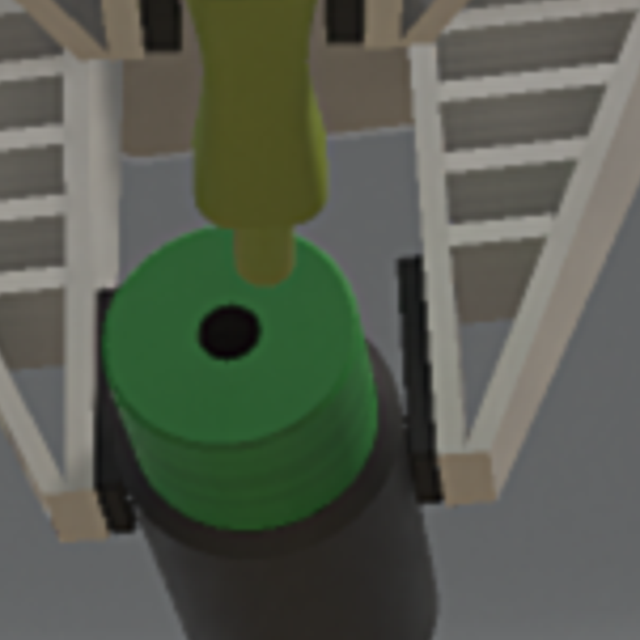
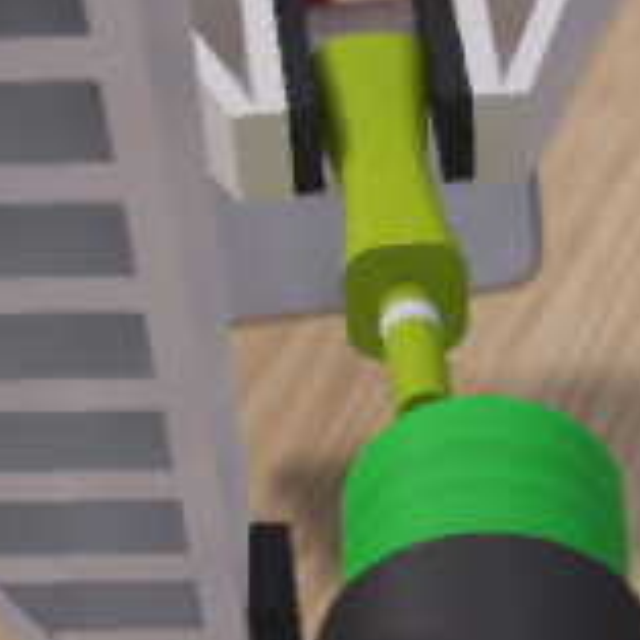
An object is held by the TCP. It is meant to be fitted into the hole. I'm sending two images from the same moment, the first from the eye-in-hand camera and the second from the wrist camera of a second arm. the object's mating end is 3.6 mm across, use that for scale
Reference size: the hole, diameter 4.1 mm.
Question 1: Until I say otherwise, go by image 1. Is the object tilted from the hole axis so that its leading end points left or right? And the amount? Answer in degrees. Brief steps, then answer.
Leading end at [264, 261]
20 mm back along its center line: [255, 65]
If it were straight, that would be at [213, 66]
The difference has a component of 40.9 px right
At about 18.87 px/mm, that's 40.9 / 18.87 = 2.2 mm
Its back end leans asin(2.2 / 20) = 6° that way, so its leading end points left
=> left, 6°
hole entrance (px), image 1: [229, 332]
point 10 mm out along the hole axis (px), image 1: [204, 248]
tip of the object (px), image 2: [426, 415]
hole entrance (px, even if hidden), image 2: [483, 506]
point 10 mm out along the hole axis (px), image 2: [481, 389]
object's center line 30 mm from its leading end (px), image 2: [372, 106]
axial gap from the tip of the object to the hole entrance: 7.7 mm
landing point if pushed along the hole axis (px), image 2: [426, 506]
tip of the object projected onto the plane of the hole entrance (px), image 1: [281, 325]
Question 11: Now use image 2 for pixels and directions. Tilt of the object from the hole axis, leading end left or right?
right
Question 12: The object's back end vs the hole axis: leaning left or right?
left
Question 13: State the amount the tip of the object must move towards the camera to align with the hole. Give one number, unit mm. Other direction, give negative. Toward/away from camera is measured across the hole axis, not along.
0.0
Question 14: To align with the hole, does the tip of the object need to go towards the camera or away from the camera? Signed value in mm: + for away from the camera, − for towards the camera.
0.0
